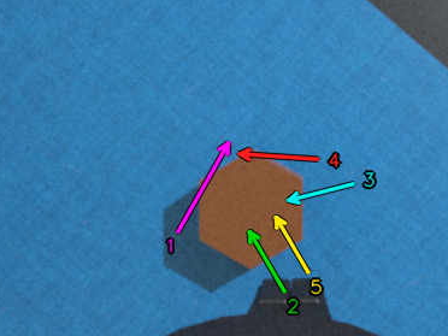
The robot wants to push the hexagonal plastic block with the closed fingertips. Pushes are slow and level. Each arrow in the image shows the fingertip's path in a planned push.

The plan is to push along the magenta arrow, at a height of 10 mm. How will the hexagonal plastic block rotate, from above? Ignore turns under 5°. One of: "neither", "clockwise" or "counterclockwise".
clockwise
